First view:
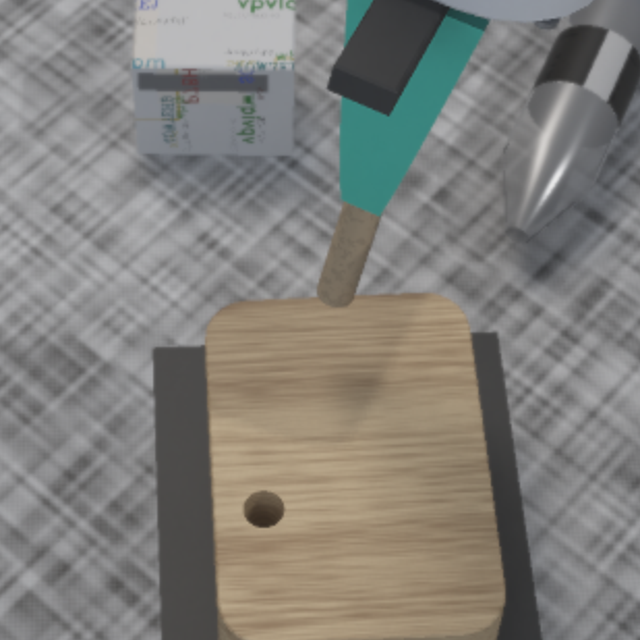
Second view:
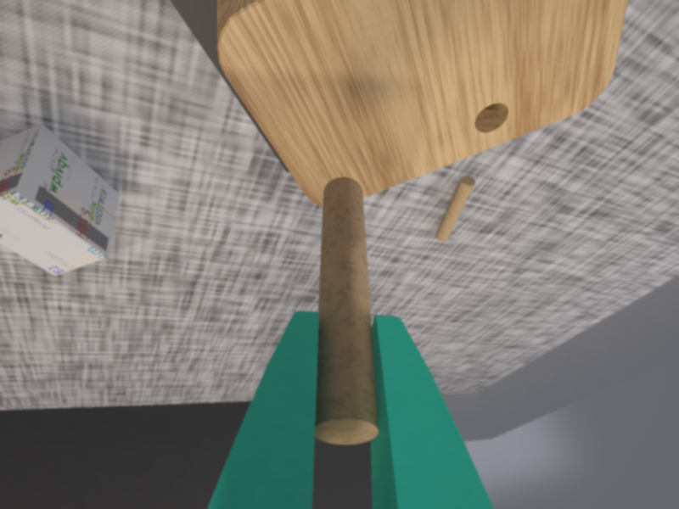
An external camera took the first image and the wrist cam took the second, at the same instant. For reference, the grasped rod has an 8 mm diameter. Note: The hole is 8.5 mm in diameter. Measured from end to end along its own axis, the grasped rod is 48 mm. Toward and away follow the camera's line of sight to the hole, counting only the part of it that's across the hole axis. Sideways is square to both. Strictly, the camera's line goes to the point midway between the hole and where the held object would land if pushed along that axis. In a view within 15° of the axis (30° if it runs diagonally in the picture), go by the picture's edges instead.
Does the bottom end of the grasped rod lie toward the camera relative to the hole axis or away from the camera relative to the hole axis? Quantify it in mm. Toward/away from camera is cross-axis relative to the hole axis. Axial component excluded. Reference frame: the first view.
away, 39.4 mm
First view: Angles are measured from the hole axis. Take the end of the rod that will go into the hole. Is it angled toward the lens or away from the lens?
Toward the lens
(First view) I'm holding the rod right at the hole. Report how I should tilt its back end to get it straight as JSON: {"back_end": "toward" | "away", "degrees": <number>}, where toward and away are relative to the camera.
{"back_end": "toward", "degrees": 8}
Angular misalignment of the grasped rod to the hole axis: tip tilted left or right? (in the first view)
left
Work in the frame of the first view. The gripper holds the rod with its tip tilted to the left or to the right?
The tip is tilted to the left.
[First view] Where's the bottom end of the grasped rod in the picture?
[335, 293]
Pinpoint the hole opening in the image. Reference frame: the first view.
[263, 509]
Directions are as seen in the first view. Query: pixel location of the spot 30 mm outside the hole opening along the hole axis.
[264, 436]
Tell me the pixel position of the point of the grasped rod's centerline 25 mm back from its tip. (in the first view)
[361, 212]
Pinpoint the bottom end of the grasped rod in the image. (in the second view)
[343, 193]
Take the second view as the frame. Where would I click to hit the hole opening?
[491, 118]
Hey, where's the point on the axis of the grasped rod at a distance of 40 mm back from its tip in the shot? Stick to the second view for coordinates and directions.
[344, 374]
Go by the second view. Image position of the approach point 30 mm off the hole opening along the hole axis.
[548, 205]
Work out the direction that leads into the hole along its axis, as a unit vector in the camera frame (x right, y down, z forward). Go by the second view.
[-0.18, -0.79, 0.59]
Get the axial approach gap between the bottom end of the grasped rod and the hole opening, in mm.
21.4 mm
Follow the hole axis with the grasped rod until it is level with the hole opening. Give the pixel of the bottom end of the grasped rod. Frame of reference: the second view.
[326, 128]
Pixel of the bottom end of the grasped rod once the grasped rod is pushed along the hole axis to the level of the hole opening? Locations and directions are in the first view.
[332, 347]
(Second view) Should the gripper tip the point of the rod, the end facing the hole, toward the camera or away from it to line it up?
Toward the camera
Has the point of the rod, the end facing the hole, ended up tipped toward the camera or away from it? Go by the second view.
Away from it
